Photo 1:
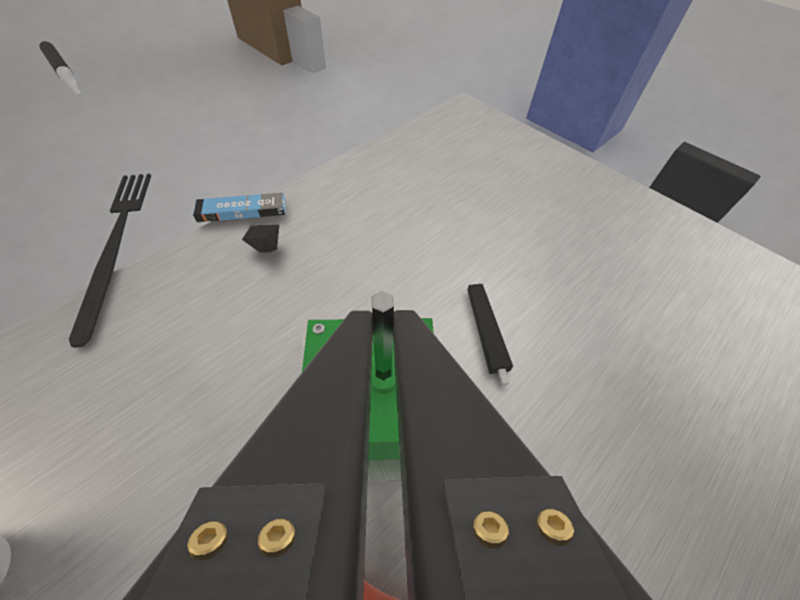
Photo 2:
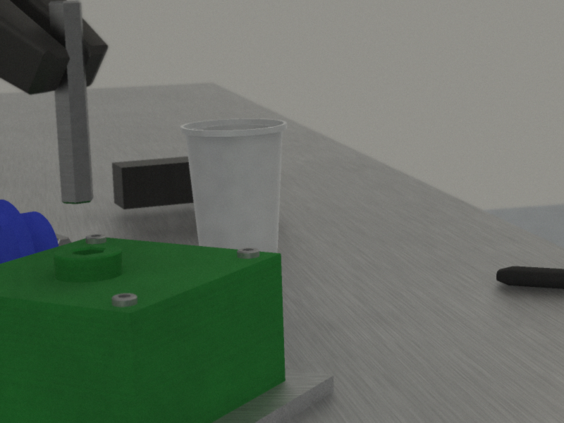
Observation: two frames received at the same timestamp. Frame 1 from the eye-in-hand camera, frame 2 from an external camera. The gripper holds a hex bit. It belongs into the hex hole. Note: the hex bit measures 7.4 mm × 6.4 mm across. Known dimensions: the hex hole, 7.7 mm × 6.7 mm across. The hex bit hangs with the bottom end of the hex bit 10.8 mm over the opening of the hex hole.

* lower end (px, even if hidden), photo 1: [383, 364]
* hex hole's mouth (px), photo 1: [383, 371]
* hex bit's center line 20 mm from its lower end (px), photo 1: [382, 339]
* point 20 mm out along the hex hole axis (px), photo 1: [383, 348]
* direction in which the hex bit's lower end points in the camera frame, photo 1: [-0.03, 0.57, 0.82]
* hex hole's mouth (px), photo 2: [87, 250]
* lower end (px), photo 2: [77, 201]
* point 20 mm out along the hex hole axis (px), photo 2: [81, 160]
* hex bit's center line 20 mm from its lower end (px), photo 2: [71, 110]
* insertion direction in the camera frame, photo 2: [0.03, 0.98, 0.18]
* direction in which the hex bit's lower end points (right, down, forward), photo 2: [0.03, 0.98, 0.18]
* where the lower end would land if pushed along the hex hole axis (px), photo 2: [80, 250]
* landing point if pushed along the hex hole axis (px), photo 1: [383, 375]

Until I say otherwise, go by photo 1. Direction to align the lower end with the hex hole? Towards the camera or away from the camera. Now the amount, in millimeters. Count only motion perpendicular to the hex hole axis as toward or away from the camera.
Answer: 1.8 mm away

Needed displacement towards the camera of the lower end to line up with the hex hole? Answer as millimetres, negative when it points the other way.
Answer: -1.8
